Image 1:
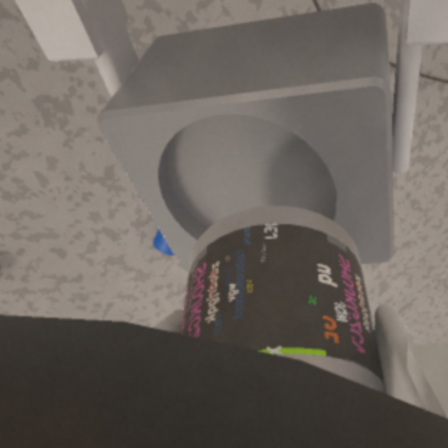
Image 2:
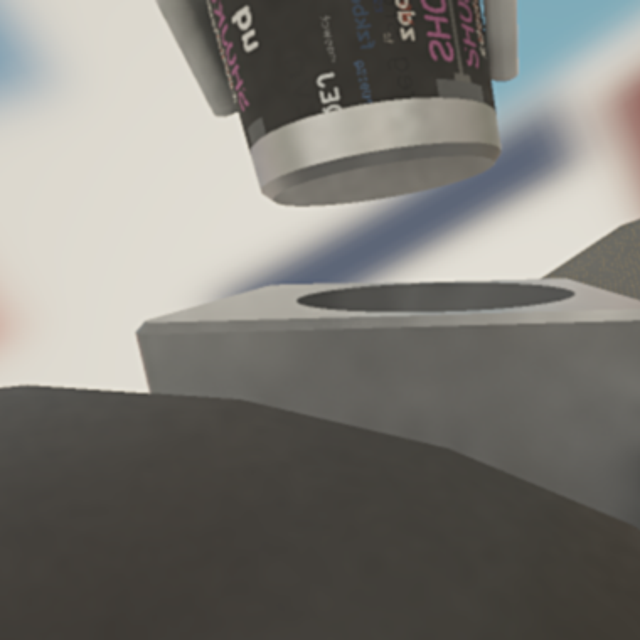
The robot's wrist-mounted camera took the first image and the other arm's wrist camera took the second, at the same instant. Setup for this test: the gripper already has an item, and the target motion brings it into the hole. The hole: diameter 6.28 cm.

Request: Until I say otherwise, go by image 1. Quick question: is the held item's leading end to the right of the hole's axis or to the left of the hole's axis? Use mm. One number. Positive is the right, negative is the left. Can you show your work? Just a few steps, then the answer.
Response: Leading end at [276, 268], hole at [248, 200]
Gap along the axis ≈ 24.3 mm
Pushed straight in, it lands at [285, 219]
Its miss has a component of 39.7 px to the right
Scale that way ≈ 2.81 px/mm
Offset = 39.7 / 2.81 = 14.1 mm
So: 14.1

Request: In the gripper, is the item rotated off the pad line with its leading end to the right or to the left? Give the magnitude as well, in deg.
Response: 5° left

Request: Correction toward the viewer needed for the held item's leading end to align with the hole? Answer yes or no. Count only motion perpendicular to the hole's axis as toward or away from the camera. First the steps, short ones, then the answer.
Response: Image 1: leading end at [276, 268], hole at [248, 200]
Image 2: leading end at [386, 184], hole at [437, 293]
Let g be the gap along the axis, d the offset away from image 1's camera, and s the offset to the right in image 1
s ≈ 14.1 mm
In image 1 it looks 18.4 mm out along the axis: 0.65 g + 0.76 d - 0.05 s = 18.4
In image 2 it looks 25.2 mm out along the axis: 0.99 g + 0.09 d + 0.04 s = 25.2
Solving: g = 24.5 mm, d = 4.2 mm
So: Yes
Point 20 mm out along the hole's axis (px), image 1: [238, 239]
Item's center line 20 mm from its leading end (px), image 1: [278, 316]
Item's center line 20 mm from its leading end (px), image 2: [365, 88]
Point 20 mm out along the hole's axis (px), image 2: [434, 200]
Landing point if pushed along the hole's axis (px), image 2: [393, 290]
